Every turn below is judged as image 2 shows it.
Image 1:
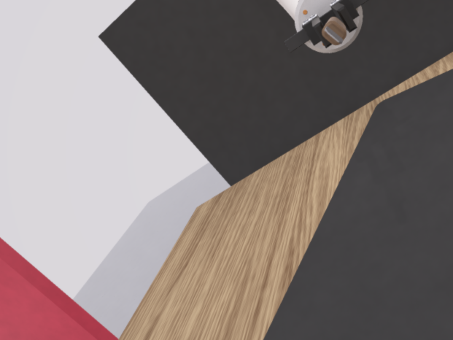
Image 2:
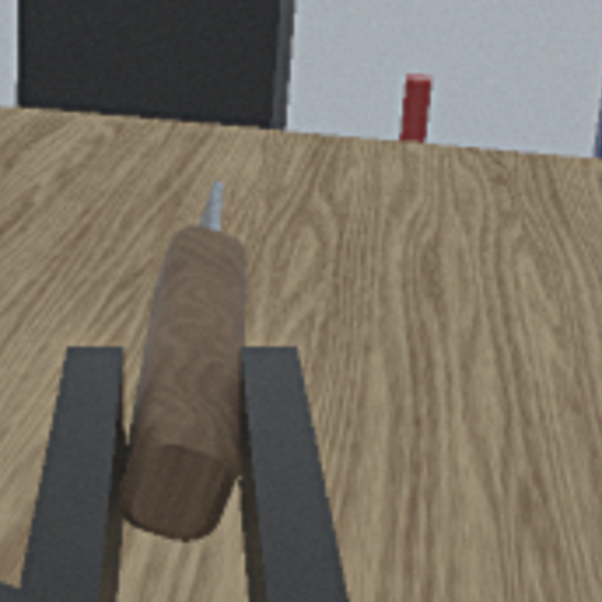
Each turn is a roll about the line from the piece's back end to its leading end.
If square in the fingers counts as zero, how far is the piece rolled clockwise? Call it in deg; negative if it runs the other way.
18

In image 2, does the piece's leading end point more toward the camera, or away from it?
Away
